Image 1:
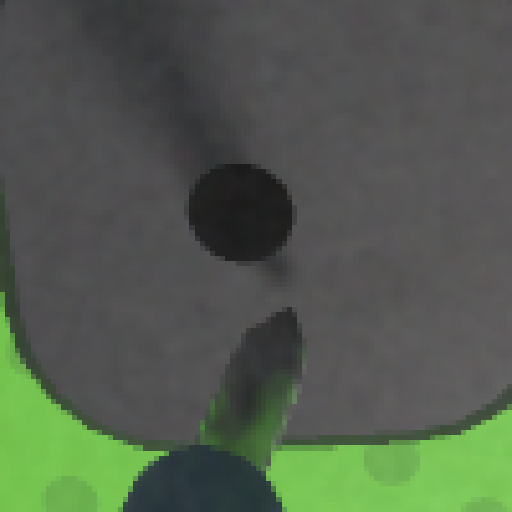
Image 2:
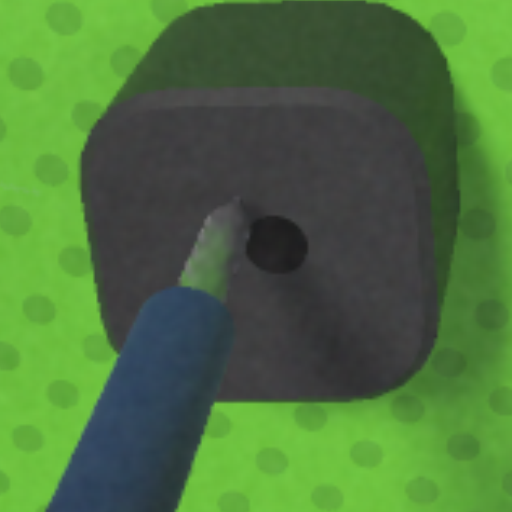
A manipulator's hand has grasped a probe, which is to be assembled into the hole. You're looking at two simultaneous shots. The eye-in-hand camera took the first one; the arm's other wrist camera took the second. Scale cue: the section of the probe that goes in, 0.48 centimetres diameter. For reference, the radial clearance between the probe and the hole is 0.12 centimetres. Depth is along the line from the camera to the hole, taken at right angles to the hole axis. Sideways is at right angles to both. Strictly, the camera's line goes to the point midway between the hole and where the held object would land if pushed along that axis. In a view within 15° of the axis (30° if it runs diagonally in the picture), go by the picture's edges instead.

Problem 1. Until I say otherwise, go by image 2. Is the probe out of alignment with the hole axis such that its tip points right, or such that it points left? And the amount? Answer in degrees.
Left, 1°

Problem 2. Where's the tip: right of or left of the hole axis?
Left

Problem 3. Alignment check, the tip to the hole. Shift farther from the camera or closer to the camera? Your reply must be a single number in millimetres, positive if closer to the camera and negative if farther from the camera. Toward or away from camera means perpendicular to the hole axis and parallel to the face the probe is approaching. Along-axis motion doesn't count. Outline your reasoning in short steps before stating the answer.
Image 2: tip at (238, 200), hole at (275, 245)
Image 1: tip at (289, 312), hole at (240, 213)
Let g be the gap along the axis, d the offset away from image 2's camera, and s the offset to the right in image 2
s ≈ -5.6 mm
In image 2 it looks -3.1 mm out along the axis: 0.49 g + 0.87 d + 0.03 s = -3.1
In image 1 it looks 4.9 mm out along the axis: 0.36 g - 0.93 d + 0.01 s = 4.9
Solving: g = 2.1 mm, d = -4.5 mm
Final answer: -4.5

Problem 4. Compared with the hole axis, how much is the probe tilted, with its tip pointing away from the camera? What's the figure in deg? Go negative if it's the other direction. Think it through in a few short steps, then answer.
If it were straight, the probe would be seen about 29° from end-on
It's seen about 26° from end-on
Its back end leans 29 - 26 = 3° closer to the camera, so its tip points farther from the camera
Final answer: 3
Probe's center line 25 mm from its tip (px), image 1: (220, 480)
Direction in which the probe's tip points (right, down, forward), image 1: [0.03, -0.38, 0.92]
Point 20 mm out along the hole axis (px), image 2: (238, 336)
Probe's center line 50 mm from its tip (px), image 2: (137, 450)
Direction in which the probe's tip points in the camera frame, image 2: [0.03, -0.38, 0.92]
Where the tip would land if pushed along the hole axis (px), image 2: (242, 191)
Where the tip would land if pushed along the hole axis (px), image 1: (293, 301)
